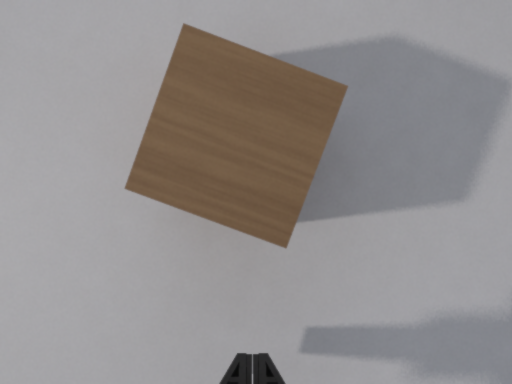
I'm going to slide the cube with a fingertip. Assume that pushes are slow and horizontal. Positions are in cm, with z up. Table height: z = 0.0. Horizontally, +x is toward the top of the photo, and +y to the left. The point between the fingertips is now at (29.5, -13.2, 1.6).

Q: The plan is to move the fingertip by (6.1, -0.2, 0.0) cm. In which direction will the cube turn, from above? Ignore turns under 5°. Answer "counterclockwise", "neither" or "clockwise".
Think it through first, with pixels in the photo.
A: The push goes from (252, 365) to (259, 190).
In the photo, it goes mostly up.
The center of mass is at (238, 142).
The push's line passes right of the center of mass.
Pushing up, right of the center of mass, turns it counterclockwise.
Answer: counterclockwise
